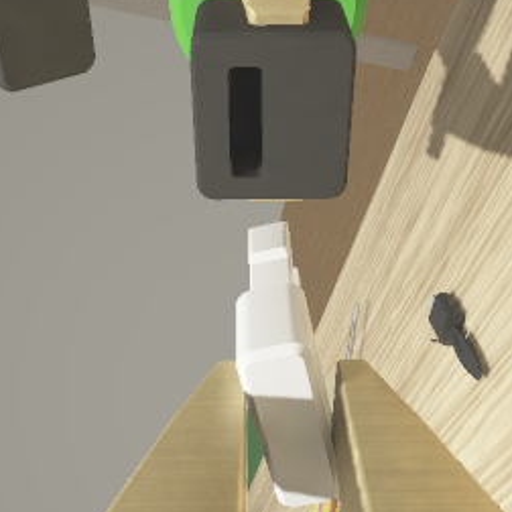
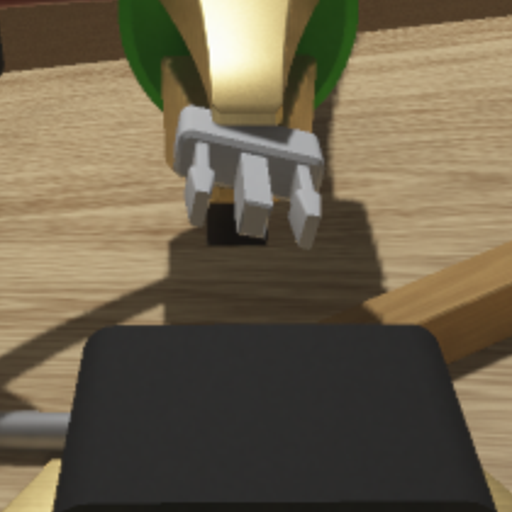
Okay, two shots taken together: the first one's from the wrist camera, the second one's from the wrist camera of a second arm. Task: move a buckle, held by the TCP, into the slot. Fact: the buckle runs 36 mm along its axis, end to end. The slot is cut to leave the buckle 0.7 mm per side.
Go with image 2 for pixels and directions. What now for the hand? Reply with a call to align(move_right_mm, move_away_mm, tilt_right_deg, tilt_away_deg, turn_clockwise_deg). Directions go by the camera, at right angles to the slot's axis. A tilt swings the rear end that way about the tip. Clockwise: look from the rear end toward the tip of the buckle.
align(-0.9, -5.7, 0, 0, 13)
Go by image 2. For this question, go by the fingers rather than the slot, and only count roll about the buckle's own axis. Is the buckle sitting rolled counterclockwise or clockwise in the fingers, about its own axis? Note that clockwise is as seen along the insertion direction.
Counterclockwise
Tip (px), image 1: (281, 281)
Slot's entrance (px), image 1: (246, 124)
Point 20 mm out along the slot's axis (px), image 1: (246, 163)
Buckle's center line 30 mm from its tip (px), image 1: (291, 403)
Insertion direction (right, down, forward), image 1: [-0.01, -0.64, 0.77]
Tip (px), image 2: (254, 220)
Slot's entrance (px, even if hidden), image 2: (262, 412)
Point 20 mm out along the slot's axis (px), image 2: (255, 320)
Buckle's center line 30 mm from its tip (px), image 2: (247, 153)
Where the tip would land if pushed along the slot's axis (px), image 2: (274, 452)
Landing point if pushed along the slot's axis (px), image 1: (271, 131)
